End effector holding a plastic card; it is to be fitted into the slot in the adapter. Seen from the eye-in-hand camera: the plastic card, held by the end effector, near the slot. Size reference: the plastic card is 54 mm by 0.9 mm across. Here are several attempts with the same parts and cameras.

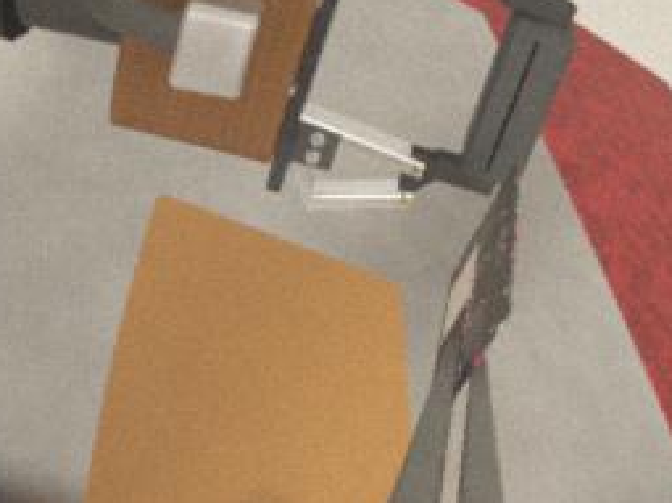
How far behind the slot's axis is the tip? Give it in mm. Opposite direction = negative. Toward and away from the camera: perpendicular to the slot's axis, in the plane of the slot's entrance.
31
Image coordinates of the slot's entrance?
(510, 109)
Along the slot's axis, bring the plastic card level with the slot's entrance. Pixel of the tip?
(488, 181)

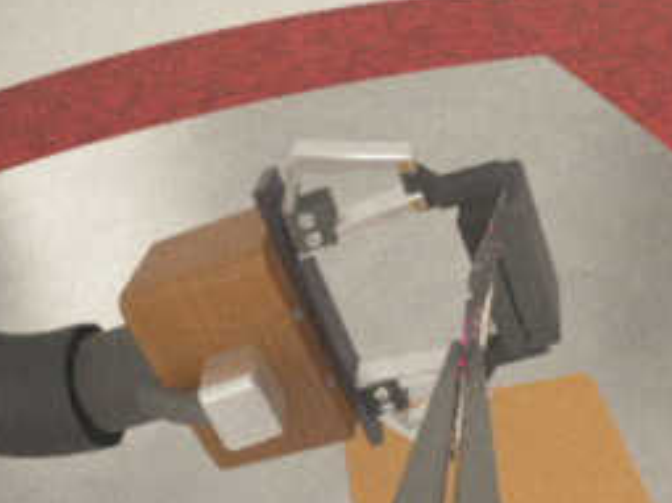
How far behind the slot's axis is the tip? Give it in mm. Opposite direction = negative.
-15
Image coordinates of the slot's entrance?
(508, 288)
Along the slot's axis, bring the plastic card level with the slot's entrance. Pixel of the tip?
(497, 254)

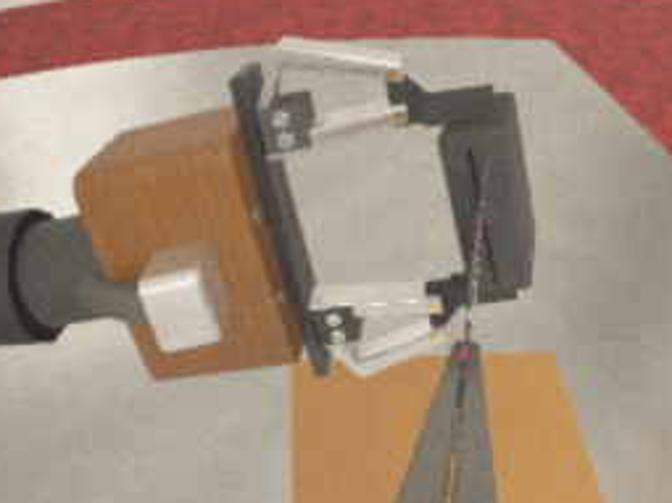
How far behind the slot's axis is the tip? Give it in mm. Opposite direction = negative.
0
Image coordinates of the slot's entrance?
(482, 220)
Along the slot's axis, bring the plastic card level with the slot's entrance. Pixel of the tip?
(482, 220)

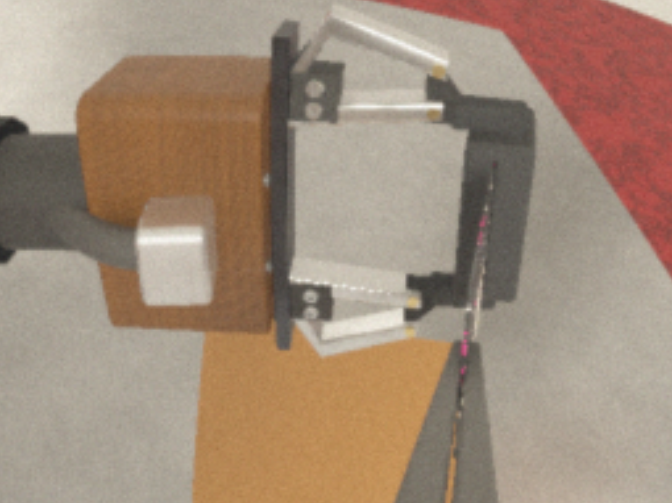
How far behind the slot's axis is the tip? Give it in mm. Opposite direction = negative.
0
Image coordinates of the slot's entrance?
(487, 231)
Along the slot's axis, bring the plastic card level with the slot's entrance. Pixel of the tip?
(487, 230)

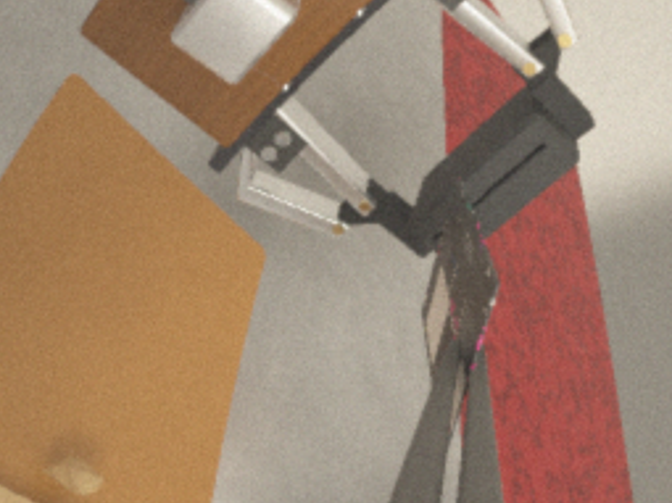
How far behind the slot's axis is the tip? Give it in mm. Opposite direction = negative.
20
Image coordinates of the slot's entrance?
(486, 193)
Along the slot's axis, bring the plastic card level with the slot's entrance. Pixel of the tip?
(442, 235)

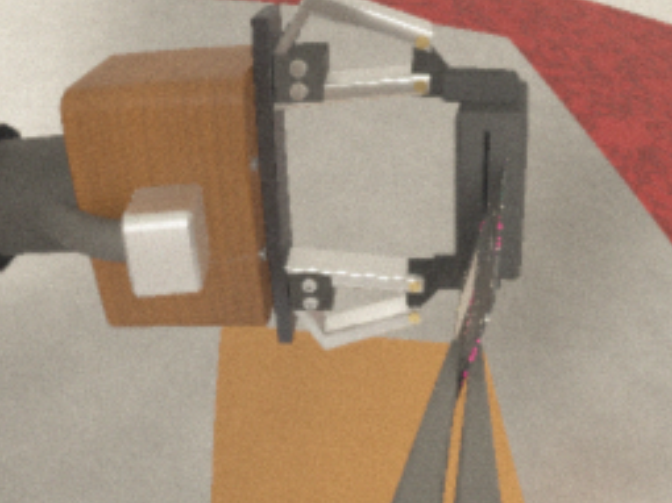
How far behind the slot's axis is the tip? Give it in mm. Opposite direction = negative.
7
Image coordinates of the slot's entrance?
(485, 204)
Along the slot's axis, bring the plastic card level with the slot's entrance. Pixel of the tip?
(483, 222)

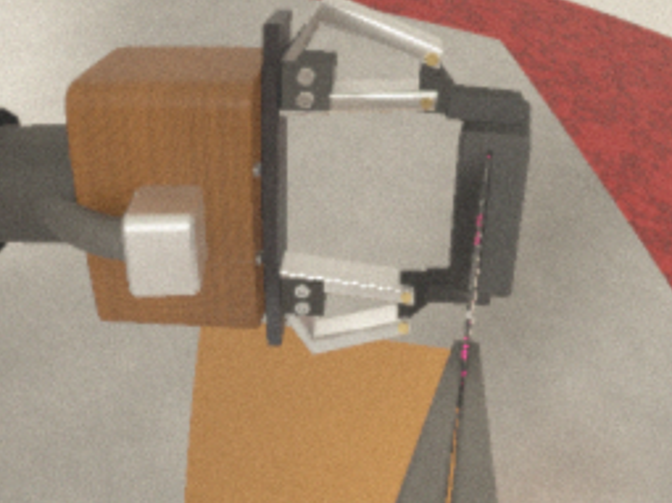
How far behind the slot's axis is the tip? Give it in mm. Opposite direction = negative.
0
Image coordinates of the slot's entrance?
(481, 223)
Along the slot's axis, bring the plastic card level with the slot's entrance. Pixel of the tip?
(481, 223)

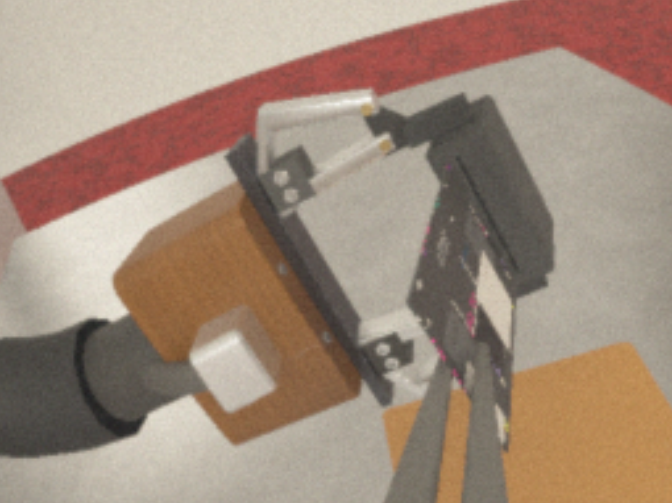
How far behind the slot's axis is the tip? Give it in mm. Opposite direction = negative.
-3
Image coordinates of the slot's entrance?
(489, 218)
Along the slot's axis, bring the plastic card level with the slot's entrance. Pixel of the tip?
(485, 211)
